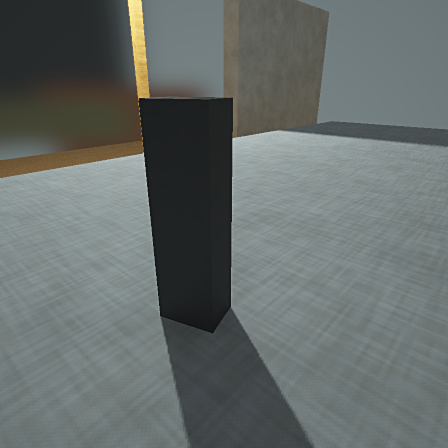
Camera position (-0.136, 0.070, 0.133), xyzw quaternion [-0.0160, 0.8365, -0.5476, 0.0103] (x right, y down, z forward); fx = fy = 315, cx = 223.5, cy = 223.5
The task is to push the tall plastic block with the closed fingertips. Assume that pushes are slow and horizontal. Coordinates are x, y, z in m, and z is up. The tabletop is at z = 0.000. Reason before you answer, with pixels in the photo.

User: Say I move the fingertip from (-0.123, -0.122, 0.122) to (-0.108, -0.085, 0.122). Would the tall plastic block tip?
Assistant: Center of mass: (192, 219)
Path: (214, 107) to (178, 111)
The push is 0.122 m up, and the edge of the base is 0.014 m past the center of mass.
Tipping takes table friction over about 0.1, and most tables have more.
Answer: Yes.
